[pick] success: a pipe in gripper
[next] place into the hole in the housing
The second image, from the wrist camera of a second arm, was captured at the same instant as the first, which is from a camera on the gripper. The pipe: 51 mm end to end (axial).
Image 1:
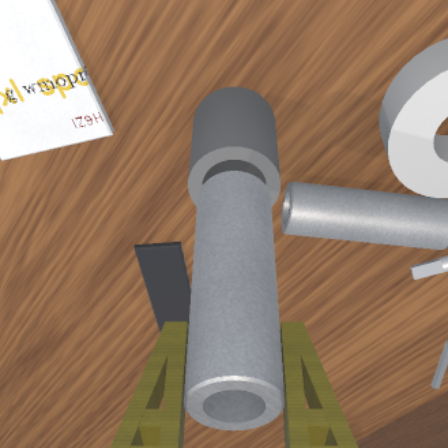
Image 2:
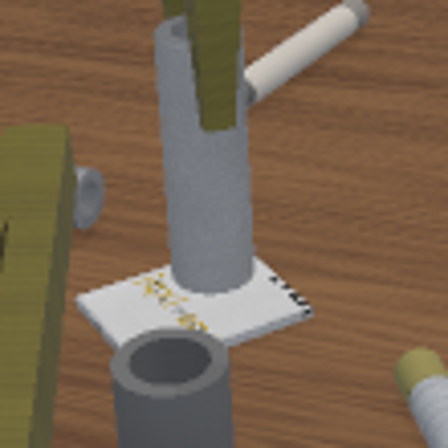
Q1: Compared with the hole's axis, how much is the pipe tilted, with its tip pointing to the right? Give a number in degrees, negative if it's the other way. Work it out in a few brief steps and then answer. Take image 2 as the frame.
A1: Tip at (213, 271)
20 mm back along its center line: (207, 180)
If it were straight, that would be at (207, 180)
The difference has a component of 0.0 px to the right
At about 5.34 px/mm, that's 0.0 / 5.34 = 0.0 mm
Its rear end leans asin(0.0 / 20) = 0° that way
So: 0
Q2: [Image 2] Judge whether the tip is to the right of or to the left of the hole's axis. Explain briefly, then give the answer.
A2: Tip at (213, 271), hole at (169, 360)
Gap along the axis ≈ 18.4 mm
Pushed straight in, it lands at (218, 350)
Its miss has a component of 49.4 px to the right
Scale that way ≈ 5.09 px/mm
Offset = 49.4 / 5.09 = 9.7 mm
So: right
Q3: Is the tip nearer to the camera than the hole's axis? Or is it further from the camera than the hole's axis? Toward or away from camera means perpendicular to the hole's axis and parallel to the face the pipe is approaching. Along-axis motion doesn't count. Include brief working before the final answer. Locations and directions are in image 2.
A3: Image 2: tip at (213, 271), hole at (169, 360)
Image 1: tip at (234, 201), hole at (234, 187)
Let g be the gap along the axis, d the offset away from image 2's camera, and s the offset to the right in image 2
s ≈ 9.7 mm
In image 2 it looks 16.0 mm out along the axis: 0.82 g + 0.57 d - 0.01 s = 16.0
In image 1 it looks 0.0 mm across the axis (right is positive): -0.98 d + 0.19 s = 0.0
Solving: g = 18.3 mm, d = 1.9 mm
So: further
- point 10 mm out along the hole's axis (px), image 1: (234, 212)
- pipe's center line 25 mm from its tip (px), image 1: (234, 286)
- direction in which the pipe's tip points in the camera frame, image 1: [0.00, -0.75, 0.66]
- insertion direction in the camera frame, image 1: [0.00, -0.75, 0.66]
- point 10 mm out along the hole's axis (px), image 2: (166, 317)
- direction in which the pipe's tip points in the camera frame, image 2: [0.04, 0.90, 0.42]
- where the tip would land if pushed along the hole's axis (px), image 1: (234, 152)
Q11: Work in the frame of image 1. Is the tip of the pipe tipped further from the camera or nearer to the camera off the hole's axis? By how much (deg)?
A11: 0 degrees
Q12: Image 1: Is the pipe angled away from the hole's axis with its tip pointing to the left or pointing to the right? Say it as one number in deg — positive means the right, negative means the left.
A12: 0
